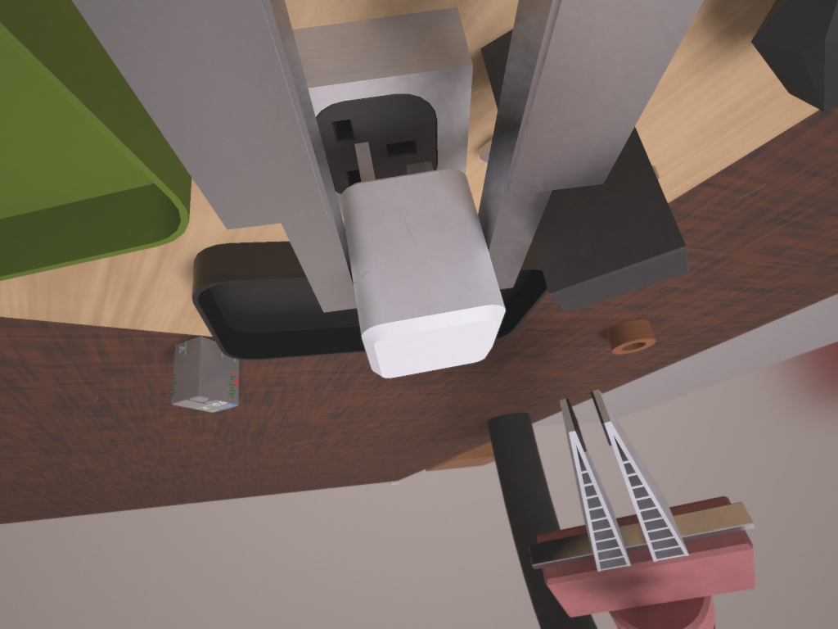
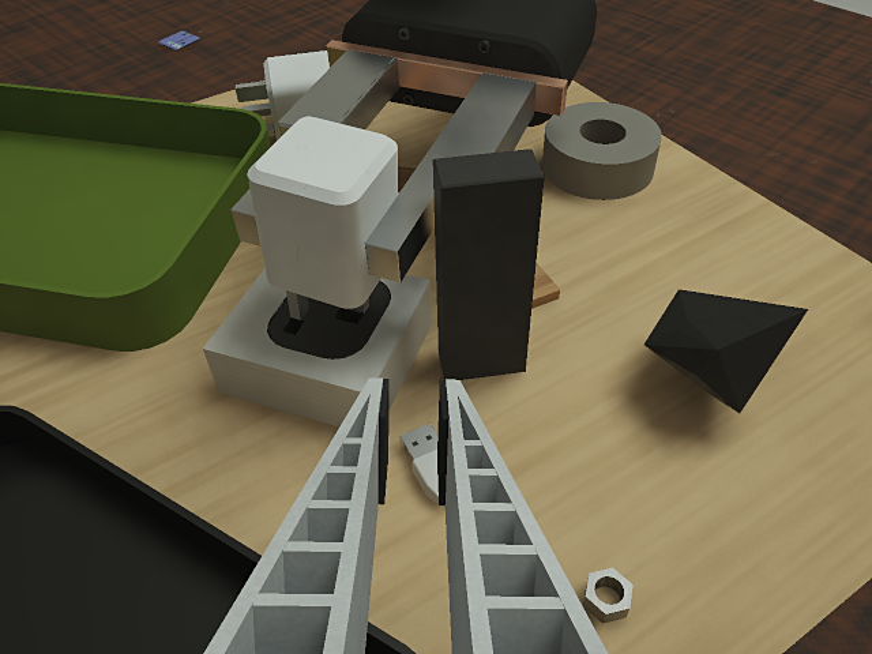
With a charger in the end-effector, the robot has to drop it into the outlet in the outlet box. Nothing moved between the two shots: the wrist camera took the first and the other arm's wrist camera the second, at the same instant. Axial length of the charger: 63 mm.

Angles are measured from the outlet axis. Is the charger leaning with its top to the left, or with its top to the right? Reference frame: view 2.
Top to the right
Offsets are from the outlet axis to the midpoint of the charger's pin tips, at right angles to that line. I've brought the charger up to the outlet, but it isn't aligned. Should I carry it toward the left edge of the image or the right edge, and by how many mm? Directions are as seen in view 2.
The left edge, 3.4 mm
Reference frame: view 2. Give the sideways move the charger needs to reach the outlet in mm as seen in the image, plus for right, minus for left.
-3.4 mm
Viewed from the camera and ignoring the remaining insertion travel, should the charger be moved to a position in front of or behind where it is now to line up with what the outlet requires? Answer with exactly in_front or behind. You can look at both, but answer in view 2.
behind
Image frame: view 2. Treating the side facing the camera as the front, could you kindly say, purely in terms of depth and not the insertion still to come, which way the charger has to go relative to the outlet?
Toward the back
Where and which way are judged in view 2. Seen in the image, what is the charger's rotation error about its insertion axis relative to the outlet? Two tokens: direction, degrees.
clockwise 2
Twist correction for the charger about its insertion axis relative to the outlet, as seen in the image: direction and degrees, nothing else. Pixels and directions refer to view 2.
counterclockwise 2°
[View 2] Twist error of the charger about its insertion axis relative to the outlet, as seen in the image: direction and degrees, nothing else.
clockwise 2°
